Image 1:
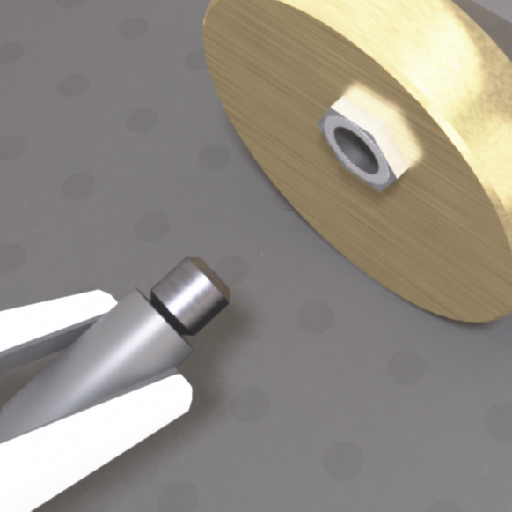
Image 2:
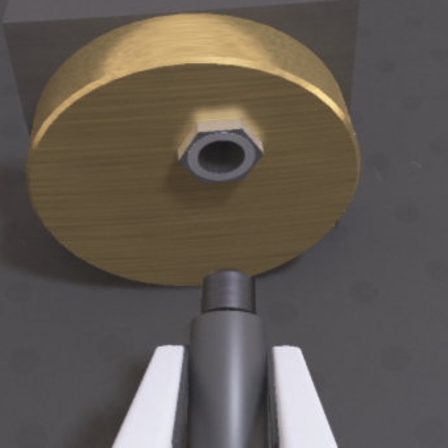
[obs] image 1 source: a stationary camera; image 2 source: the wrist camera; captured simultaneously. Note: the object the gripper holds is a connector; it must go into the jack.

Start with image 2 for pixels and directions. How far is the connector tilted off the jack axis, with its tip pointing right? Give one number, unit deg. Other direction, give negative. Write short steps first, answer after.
Tip at (228, 275)
30 mm back along its center line: (227, 384)
If it were straight, that would be at (241, 375)
The difference has a component of 15.1 px left
At about 4.3 px/mm, that's 15.1 / 4.3 = 3.5 mm
Its rear end leans asin(3.5 / 30) = 7° that way, so its tip points right
Final answer: 7
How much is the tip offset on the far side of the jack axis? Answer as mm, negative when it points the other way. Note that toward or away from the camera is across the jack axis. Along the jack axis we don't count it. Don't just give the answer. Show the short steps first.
Image 2: tip at (228, 275), jack at (221, 157)
Image 1: tip at (215, 273), jack at (356, 150)
Let g be the gap along the axis, d the offset away from image 2's camera, and s the offset to the right in image 2
s ≈ -2.1 mm
In image 2 it looks 31.2 mm out along the axis: 0.71 g + 0.7 d = 31.2
In image 1 it looks 40.4 mm out along the axis: 0.92 g + 0.33 d - 0.22 s = 40.4
Solving: g = 43.1 mm, d = 0.8 mm
Final answer: 0.8
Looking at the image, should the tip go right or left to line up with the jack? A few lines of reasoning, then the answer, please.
Tip at (228, 275), jack at (221, 157)
Gap along the axis ≈ 43.1 mm
Pushed straight in, it lands at (214, 160)
Its miss has a component of 6.9 px left
Scale that way ≈ 3.36 px/mm
Offset = 6.9 / 3.36 = 2.1 mm
Final answer: Right
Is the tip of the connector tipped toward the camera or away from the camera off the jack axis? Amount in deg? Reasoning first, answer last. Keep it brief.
If it were straight, the connector would be seen about 54° from end-on
It's seen about 64° from end-on
Its rear end leans 64 - 54 = 10° away from the camera, so its tip points toward the camera
Final answer: Toward, 10 deg
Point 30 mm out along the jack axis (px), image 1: (264, 235)
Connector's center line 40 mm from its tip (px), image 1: (69, 406)
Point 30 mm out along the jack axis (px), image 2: (231, 234)
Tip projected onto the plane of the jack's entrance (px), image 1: (350, 149)
